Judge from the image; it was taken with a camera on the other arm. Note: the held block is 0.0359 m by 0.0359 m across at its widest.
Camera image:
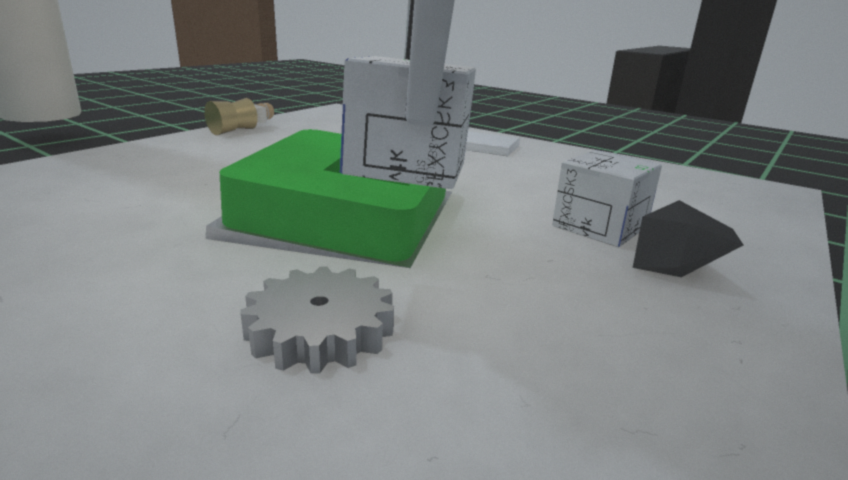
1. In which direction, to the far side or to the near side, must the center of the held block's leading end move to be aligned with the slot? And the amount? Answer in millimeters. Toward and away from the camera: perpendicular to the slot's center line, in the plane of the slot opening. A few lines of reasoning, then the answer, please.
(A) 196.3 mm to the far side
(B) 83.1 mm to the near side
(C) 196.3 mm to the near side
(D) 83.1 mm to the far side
Leading end at [406, 169], slot at [378, 165]
Gap along the axis ≈ 26.3 mm
Pushed straight in, it lands at [399, 239]
Its miss has a component of 69.0 px to the near side
Scale that way ≈ 0.83 px/mm
Offset = 69.0 / 0.83 = 83.1 mm
So: D
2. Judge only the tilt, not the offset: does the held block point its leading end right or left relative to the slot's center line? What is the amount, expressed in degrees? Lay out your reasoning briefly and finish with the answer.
Leading end at [406, 169]
10 mm back along its center line: [409, 140]
If it were straight, that would be at [409, 140]
The difference has a component of 0.3 px left
At about 3.01 px/mm, that's 0.3 / 3.01 = 0.1 mm
Its tail end leans asin(0.1 / 10) = 1° that way, so its leading end points right
So: Right, 1°
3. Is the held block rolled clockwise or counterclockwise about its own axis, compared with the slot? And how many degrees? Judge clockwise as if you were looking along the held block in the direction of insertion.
Counterclockwise, 3°
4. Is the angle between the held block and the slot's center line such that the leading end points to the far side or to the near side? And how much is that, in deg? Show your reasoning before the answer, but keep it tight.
Leading end at [406, 169]
10 mm back along its center line: [409, 140]
If it were straight, that would be at [409, 140]
The difference has a component of 0.6 px to the far side
At about 0.78 px/mm, that's 0.6 / 0.78 = 0.8 mm
Its tail end leans asin(0.8 / 10) = 5° that way, so its leading end points to the near side
So: Near side, 5°
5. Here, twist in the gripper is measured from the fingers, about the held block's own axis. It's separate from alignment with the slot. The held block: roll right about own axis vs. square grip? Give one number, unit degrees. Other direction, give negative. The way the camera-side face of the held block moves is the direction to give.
-13
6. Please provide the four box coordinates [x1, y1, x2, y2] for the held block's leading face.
[342, 153, 461, 189]
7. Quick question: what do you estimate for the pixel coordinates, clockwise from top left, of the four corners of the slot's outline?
[322, 170], [353, 148], [428, 162], [408, 185]
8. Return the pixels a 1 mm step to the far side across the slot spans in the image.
0.6
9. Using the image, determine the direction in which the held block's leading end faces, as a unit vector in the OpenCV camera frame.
[-0.10, 0.93, 0.36]
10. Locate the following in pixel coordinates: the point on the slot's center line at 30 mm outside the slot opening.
[383, 105]
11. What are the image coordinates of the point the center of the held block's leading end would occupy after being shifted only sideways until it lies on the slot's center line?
[382, 113]
